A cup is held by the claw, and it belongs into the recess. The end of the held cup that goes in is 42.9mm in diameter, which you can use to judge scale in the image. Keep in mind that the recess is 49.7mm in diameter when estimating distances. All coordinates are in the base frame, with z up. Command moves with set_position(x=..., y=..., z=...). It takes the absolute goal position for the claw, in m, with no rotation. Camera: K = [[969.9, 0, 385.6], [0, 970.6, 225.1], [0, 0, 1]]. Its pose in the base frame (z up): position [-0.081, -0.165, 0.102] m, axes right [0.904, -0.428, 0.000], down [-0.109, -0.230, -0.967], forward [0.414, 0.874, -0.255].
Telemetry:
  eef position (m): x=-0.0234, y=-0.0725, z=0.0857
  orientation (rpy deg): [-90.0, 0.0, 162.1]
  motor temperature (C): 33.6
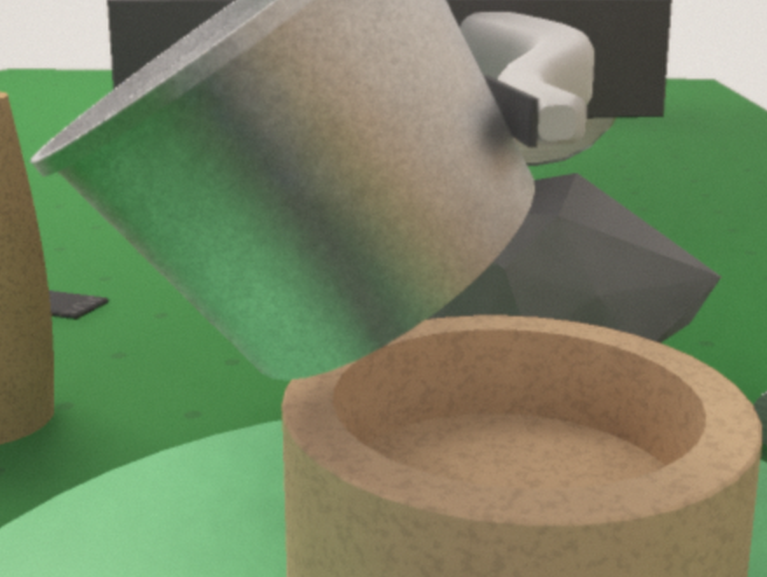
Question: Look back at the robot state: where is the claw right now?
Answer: x=-0.0234, y=-0.0725, z=0.0857
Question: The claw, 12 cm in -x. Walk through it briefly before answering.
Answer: Now at x=-0.0234, y=-0.0725, z=0.0857
Move by x=-0.1200, y=0.0000, z=0.0000
x: -0.0234 - 0.1200 = -0.1434
y: -0.0725 + 0.0000 = -0.0725
z: 0.0857 + 0.0000 = 0.0857
So: set_position(x=-0.1434, y=-0.0725, z=0.0857)
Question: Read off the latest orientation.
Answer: [-90.0, 0.0, 162.1]
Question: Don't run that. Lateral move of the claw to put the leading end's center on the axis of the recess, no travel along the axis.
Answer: set_position(x=-0.0072, y=-0.0783, z=0.0857)
